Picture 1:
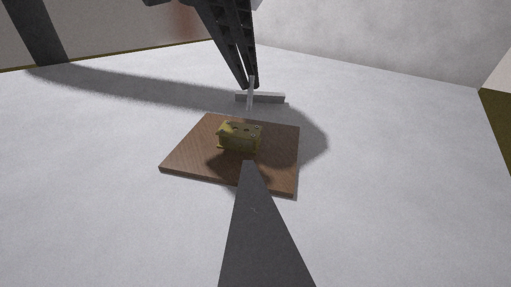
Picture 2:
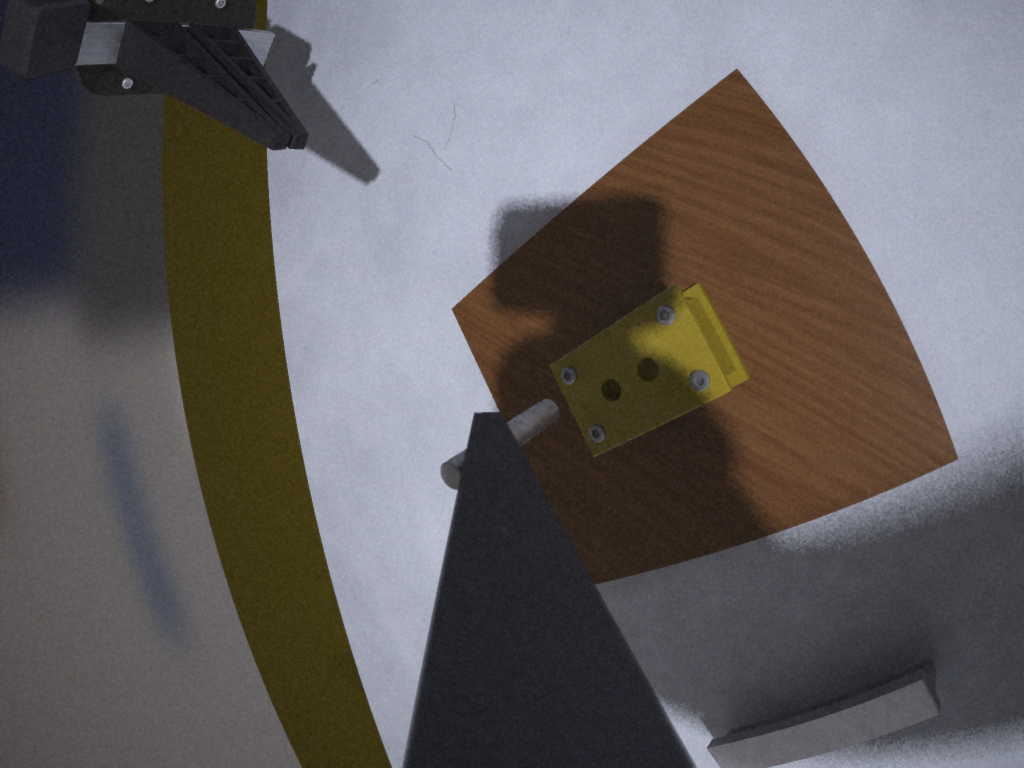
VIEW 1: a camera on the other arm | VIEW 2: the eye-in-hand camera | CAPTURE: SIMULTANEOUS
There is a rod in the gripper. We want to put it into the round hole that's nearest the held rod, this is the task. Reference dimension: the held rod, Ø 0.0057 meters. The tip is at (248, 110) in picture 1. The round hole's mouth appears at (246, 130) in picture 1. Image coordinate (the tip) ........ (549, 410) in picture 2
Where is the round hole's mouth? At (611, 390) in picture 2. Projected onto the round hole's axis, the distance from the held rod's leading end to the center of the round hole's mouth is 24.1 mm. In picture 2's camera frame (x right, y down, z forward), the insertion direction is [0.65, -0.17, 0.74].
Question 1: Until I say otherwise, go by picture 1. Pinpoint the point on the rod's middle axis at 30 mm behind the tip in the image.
(251, 79)
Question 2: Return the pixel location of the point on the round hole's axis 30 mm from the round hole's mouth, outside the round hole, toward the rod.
(247, 104)
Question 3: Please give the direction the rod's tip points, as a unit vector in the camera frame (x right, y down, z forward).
[-0.10, 0.88, 0.46]
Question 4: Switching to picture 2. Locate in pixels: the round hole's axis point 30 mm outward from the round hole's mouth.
(541, 416)
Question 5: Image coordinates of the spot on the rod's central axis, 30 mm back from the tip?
(463, 468)
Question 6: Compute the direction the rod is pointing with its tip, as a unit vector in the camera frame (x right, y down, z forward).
[0.59, -0.32, 0.74]
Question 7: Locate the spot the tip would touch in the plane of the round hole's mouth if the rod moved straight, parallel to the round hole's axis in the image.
(603, 390)
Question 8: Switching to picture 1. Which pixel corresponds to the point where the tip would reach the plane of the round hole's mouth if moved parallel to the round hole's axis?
(248, 131)
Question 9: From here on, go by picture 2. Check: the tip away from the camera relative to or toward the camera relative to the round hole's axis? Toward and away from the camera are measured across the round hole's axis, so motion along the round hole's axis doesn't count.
away
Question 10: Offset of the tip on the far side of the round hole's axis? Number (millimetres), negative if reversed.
+2
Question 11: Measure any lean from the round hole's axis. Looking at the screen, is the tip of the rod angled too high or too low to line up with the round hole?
Too high
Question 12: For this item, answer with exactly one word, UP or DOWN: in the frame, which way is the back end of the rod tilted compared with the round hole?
DOWN
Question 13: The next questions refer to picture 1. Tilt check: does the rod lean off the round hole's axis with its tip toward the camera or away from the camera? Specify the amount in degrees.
toward, 9 degrees
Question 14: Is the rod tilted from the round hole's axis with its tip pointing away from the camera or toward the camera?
toward
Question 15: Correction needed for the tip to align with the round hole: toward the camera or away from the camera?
away
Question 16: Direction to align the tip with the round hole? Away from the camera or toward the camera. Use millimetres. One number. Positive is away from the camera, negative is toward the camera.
+1
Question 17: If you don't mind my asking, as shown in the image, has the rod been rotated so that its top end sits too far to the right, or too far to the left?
Its top end sits 3° too far to the right.
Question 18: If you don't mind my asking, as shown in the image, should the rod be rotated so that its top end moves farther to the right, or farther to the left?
Its top end should move 3° farther to the left.
